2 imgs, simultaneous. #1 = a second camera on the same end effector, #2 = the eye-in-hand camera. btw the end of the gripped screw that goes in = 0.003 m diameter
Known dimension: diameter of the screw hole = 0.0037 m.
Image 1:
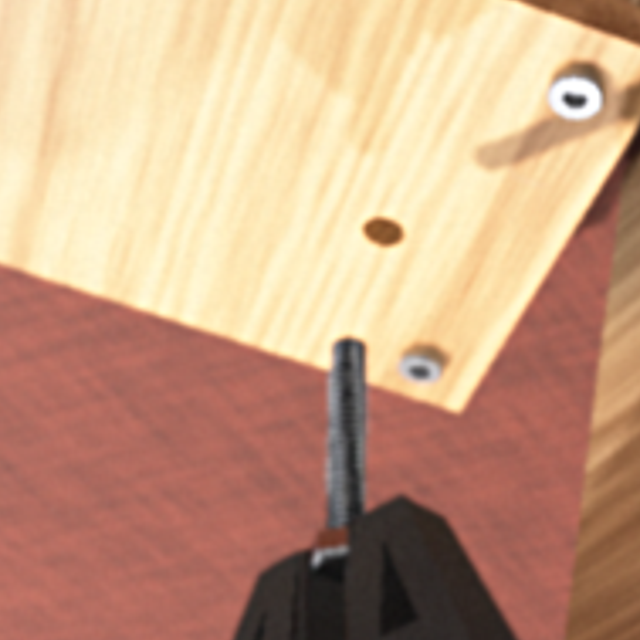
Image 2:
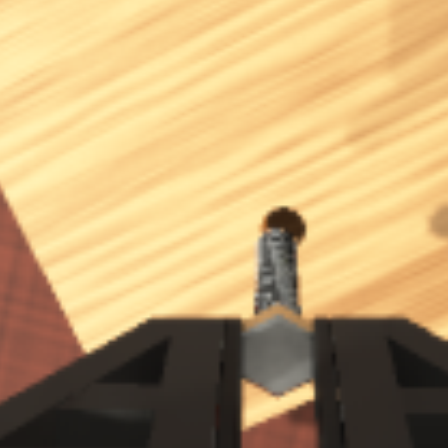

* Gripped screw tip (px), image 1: x=348, y=346
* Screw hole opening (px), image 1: x=383, y=232
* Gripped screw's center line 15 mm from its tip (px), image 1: x=345, y=508
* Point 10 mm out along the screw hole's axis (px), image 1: x=362, y=324
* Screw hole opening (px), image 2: x=283, y=229
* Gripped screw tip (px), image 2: x=276, y=246
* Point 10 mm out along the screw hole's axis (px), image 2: x=271, y=254
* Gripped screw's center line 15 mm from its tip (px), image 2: x=277, y=325
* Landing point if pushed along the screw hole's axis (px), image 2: x=292, y=213
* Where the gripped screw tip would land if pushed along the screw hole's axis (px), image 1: x=377, y=219
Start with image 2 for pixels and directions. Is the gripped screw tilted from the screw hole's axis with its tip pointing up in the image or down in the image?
Up
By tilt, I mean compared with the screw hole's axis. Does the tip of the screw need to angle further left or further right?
Further right
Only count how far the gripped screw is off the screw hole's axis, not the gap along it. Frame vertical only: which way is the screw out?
Toward the top
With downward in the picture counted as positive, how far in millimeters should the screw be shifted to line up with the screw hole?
+1.4 mm
